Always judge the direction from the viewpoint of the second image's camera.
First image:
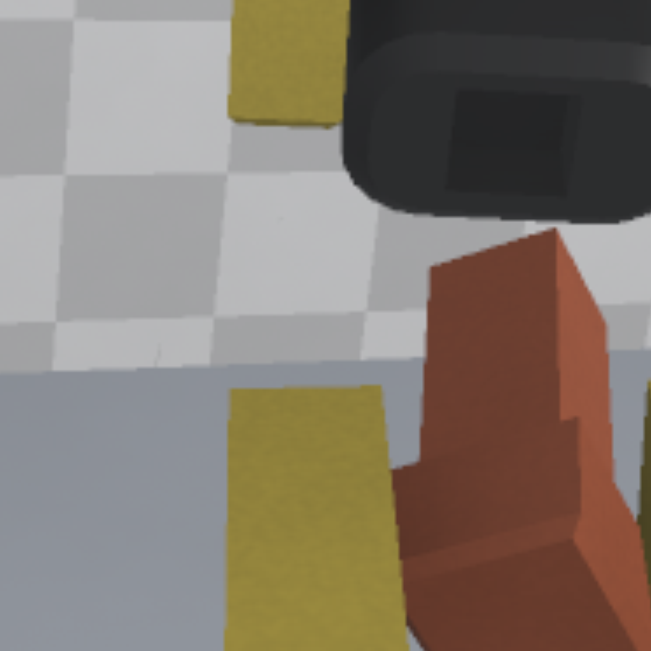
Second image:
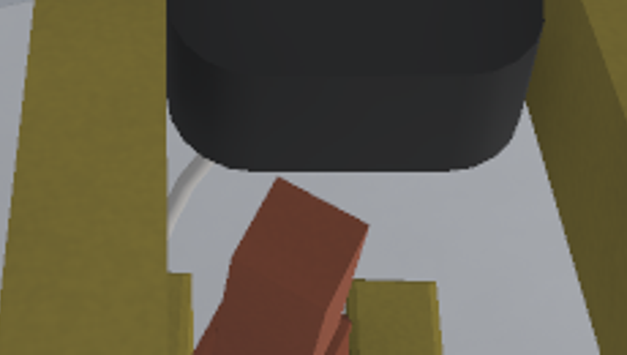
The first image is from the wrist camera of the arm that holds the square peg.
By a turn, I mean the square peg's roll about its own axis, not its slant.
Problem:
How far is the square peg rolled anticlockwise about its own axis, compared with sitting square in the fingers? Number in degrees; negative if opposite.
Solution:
-26
